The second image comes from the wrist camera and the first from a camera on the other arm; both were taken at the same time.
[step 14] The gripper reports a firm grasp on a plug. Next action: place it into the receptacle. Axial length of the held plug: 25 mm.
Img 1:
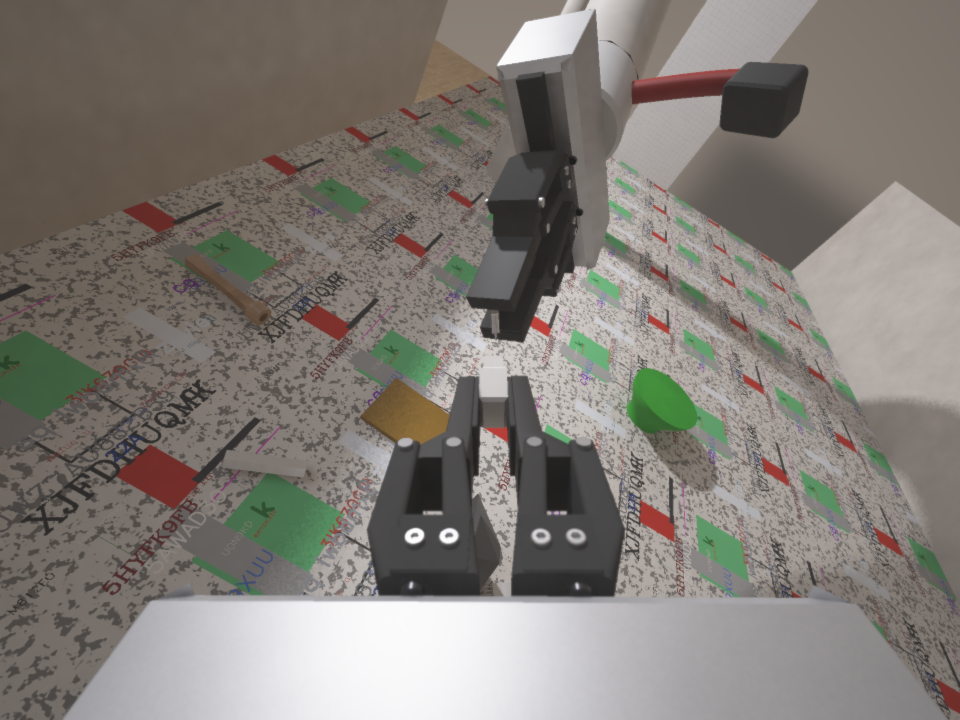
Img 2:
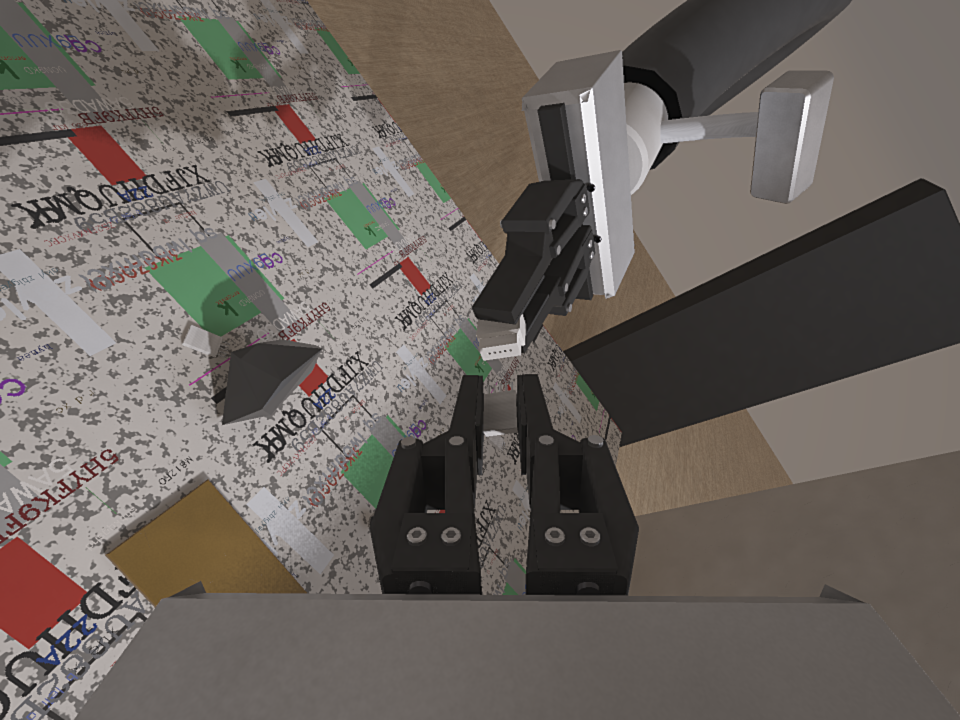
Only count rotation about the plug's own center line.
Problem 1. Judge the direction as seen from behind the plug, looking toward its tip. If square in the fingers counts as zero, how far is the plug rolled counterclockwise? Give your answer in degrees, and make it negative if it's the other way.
+12

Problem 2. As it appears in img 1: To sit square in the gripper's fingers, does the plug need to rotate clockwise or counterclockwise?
counterclockwise

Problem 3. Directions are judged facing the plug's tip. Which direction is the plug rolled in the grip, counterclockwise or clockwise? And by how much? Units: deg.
12° clockwise
